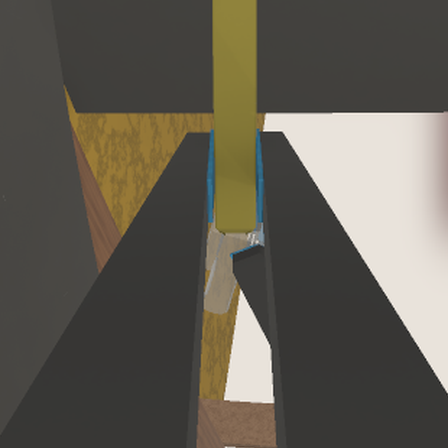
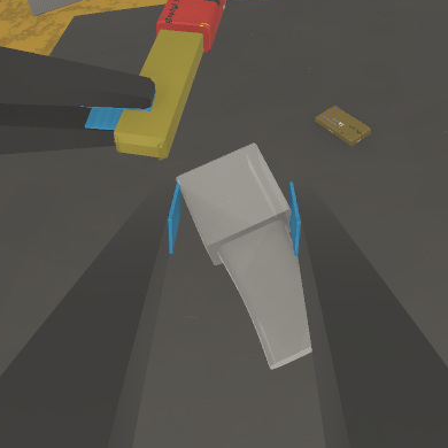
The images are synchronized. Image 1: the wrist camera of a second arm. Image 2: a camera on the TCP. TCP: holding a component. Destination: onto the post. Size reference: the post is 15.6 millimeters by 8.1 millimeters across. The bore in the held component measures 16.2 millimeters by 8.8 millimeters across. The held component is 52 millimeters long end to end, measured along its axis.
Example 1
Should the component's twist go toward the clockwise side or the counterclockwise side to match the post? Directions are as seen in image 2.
clockwise
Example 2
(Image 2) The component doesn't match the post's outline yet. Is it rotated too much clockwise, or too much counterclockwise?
It's rotated too much counterclockwise.
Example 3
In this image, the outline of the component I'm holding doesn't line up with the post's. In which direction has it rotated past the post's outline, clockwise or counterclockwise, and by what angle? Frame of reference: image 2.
Counterclockwise, 10.2°.
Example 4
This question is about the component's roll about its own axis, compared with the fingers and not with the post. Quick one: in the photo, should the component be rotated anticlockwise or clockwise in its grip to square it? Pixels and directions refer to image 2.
It should be rotated clockwise in its grip.
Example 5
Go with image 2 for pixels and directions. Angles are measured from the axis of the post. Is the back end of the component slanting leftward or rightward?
It slants rightward.
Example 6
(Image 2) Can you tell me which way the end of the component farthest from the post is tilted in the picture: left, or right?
Right
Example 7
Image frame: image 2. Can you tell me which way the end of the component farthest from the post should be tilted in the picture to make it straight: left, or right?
Left
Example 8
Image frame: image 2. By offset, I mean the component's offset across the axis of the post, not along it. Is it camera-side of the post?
Yes.
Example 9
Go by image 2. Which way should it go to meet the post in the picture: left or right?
Left
